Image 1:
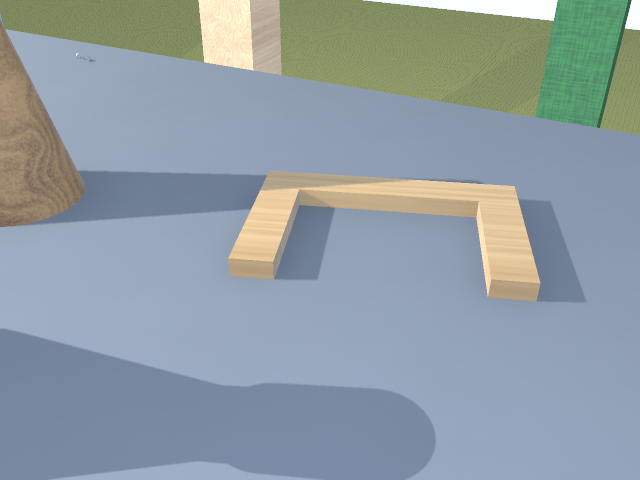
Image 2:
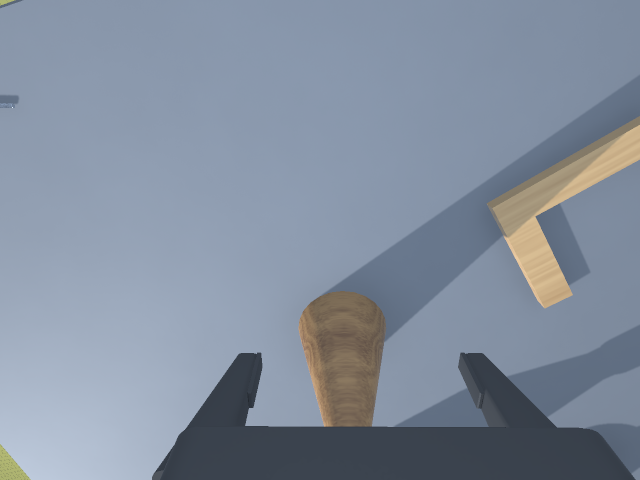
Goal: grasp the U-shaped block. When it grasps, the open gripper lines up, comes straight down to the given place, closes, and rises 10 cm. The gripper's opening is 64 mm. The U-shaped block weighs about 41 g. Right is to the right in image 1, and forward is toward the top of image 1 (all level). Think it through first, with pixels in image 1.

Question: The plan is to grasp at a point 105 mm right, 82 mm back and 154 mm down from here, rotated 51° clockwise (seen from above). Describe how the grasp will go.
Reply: Open fingertips: (310, 216) and (315, 166)
Their height above the table: 5 mm
Way in: clear.
The fingers overlap it by 5 mm from their tips.
Width at the pads: 22 mm
Once gripped, the pads press on it about 5° from head-on.
Weight: about 41 g
Center of mass: (385, 215), 51 mm horizontally from the middle of where it's gripped
The pads can hold that.
Answer: It's held firmly, and lifts cleanly.
